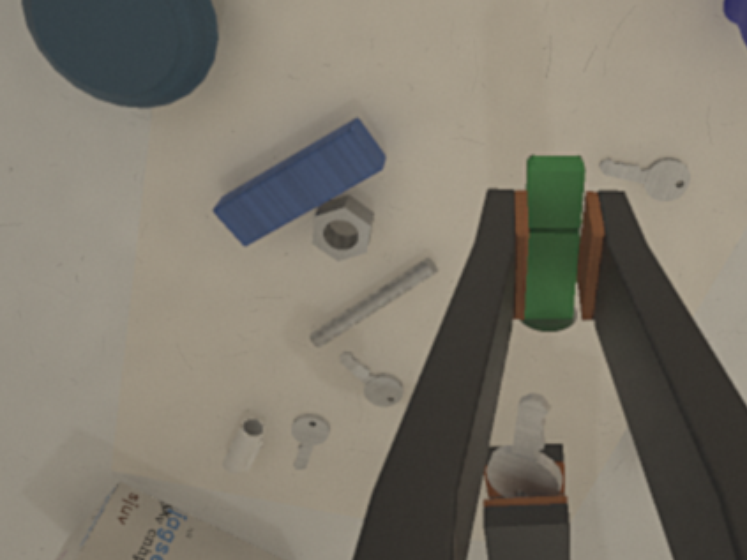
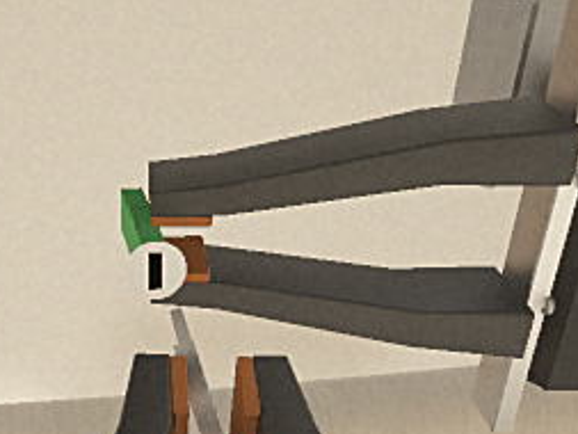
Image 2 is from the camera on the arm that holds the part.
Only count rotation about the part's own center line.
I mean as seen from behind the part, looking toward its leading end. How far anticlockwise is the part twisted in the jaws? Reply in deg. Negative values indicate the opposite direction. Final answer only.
18.9
